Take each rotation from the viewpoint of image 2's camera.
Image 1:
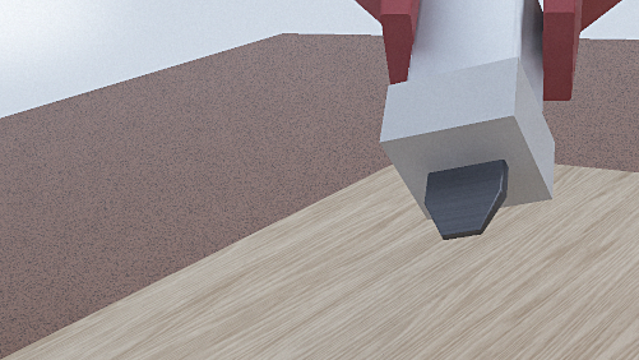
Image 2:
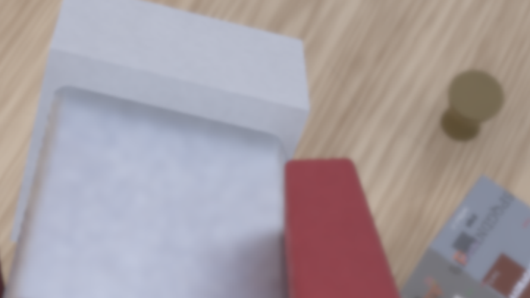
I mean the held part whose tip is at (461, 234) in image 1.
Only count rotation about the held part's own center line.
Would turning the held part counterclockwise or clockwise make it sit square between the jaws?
counterclockwise

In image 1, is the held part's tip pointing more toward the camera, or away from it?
toward

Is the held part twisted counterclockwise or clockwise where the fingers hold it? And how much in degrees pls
17° clockwise
